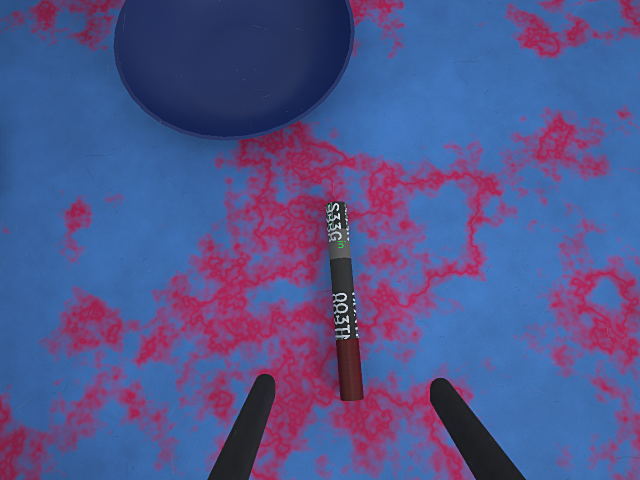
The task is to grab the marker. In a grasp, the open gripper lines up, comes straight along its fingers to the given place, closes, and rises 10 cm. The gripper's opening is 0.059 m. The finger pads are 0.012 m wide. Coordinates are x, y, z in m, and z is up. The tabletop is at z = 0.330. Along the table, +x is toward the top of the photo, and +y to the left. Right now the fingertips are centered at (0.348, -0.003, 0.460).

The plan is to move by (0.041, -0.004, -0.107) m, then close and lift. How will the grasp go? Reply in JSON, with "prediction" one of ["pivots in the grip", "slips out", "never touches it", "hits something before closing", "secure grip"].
{"prediction": "never touches it"}
